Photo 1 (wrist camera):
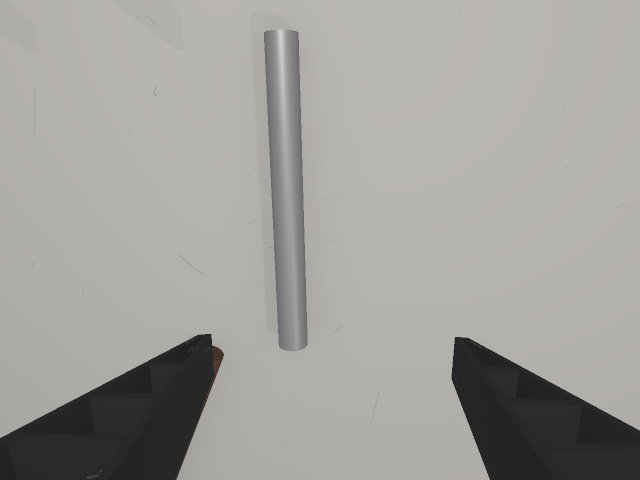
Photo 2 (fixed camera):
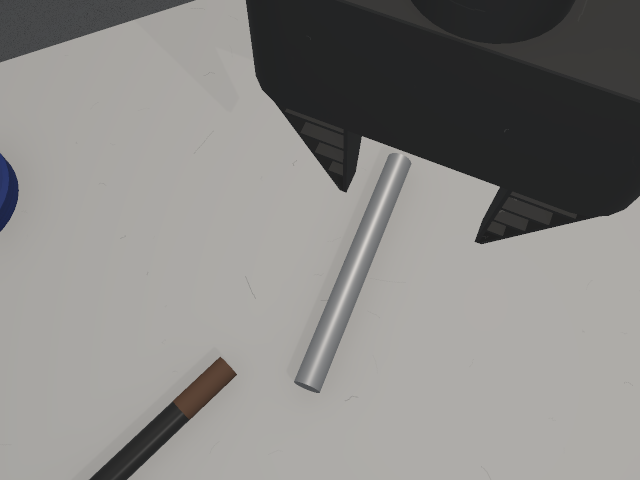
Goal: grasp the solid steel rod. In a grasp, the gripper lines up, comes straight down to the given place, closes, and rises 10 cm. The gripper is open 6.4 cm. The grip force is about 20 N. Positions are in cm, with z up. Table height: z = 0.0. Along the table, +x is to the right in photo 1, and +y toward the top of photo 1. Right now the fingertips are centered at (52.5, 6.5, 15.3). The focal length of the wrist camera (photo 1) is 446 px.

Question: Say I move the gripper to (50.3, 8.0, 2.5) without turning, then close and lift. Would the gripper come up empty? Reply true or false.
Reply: true
